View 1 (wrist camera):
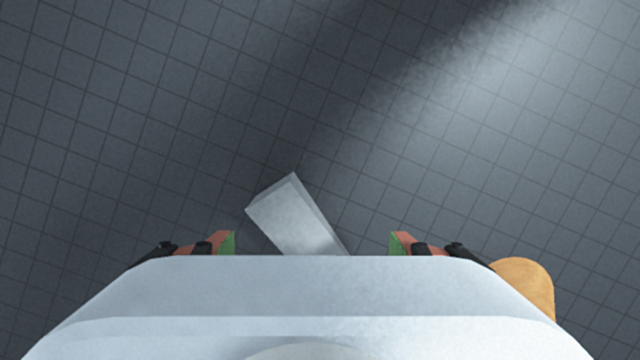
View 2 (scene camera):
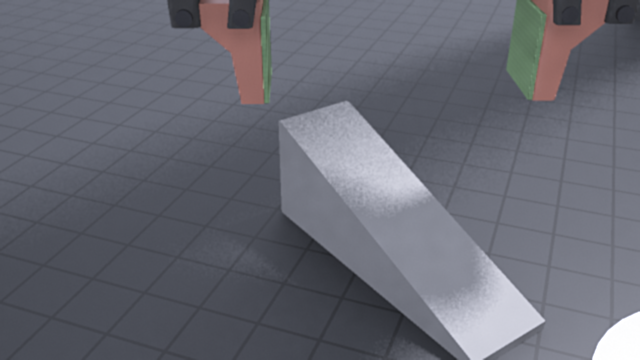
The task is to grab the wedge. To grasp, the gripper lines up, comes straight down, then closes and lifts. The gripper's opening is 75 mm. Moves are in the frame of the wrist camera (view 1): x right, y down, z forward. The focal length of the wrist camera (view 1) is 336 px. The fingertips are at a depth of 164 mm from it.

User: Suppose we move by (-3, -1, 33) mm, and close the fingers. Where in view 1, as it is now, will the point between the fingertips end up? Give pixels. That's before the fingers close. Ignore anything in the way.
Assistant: (308, 239)

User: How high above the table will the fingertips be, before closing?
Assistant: 23 mm

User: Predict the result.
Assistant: It slips out of the fingers as they lift.

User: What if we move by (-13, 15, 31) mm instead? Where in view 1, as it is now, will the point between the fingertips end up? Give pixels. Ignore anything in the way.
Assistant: (291, 268)
